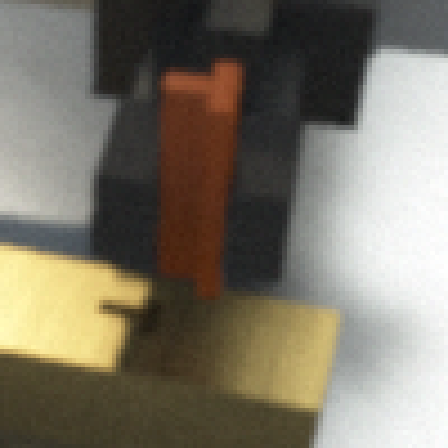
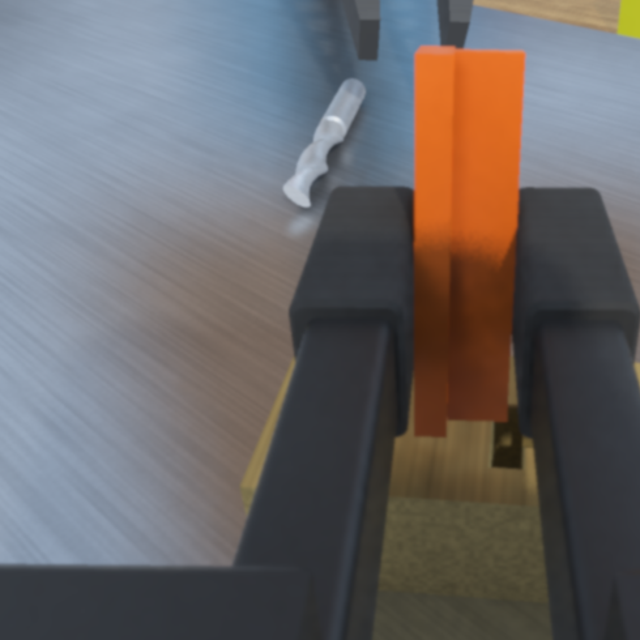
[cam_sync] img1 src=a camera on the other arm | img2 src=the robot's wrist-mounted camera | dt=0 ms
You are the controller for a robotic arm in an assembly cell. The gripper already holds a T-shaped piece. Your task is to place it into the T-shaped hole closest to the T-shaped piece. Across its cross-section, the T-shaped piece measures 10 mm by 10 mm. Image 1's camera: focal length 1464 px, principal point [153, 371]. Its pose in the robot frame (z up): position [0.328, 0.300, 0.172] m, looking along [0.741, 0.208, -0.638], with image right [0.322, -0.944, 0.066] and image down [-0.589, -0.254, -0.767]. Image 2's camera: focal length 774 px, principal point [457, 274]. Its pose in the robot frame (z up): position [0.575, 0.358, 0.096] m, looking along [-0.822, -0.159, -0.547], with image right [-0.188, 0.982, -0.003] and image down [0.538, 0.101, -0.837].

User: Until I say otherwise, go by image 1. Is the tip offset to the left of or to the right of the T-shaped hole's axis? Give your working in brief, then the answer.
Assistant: Tip at [191, 271], T-shaped hole at [130, 311]
Gap along the axis ≈ 7.0 mm
Pushed straight in, it lands at [188, 306]
Its miss has a component of 56.8 px right
Scale that way ≈ 6.18 px/mm
Offset = 56.8 / 6.18 = 9.2 mm
Final answer: Right
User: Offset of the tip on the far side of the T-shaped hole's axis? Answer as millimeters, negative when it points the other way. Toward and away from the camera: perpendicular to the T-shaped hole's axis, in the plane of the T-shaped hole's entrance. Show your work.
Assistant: Image 1: tip at [191, 271], T-shaped hole at [130, 311]
Image 2: tip at [461, 413], T-shaped hole at [535, 436]
Let g be the gap along the axis, d the offset away from image 1's camera, and s the offset to the right in image 1
s ≈ 9.2 mm
In image 1 it looks 7.0 mm out along the axis: 0.79 g + 0.61 d - 0.01 s = 7.0
In image 2 it looks 1.7 mm out along the axis: 0.71 g - 0.69 d - 0.15 s = 1.7
Solving: g = 6.9 mm, d = 2.7 mm
Final answer: +2.7
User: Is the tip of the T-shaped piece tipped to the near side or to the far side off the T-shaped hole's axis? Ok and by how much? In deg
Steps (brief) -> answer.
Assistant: Tip at [191, 271]
30 mm back along its center line: [198, 132]
If it were straight, that would be at [208, 105]
The difference has a component of 23.0 px to the near side
At about 3.48 px/mm, that's 23.0 / 3.48 = 6.6 mm
Its top leans asin(6.6 / 30) = 13° that way, so its tip points to the far side
Final answer: Far side, 13 degrees
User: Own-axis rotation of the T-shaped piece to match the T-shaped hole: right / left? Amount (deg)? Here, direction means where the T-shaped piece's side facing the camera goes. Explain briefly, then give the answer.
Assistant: Across its tip, its midline runs from [160, 267] to [222, 275]
Matched to the T-shaped hole, that would run from [161, 266] to [222, 277]
So it's rolled about 4° right
Final answer: Left, 4 degrees
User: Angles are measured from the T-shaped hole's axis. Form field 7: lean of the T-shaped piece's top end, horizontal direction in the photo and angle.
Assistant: Left, 2°
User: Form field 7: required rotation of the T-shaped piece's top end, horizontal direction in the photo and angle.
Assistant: Right, 2°
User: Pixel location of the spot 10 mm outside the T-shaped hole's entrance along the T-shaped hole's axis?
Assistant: [134, 261]
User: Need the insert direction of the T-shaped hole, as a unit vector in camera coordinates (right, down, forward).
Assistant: [-0.07, 0.77, 0.64]
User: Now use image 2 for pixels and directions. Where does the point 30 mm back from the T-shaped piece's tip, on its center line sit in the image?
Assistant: [468, 145]
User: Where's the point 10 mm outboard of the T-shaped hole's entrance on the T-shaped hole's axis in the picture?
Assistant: [540, 372]
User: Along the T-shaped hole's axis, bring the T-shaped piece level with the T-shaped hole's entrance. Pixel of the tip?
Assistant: [461, 457]
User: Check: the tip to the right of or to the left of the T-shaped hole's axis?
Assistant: Left
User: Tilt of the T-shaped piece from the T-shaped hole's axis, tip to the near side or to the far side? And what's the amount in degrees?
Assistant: Near side, 13 degrees
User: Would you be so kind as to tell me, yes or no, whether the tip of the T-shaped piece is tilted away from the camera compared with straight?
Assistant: No
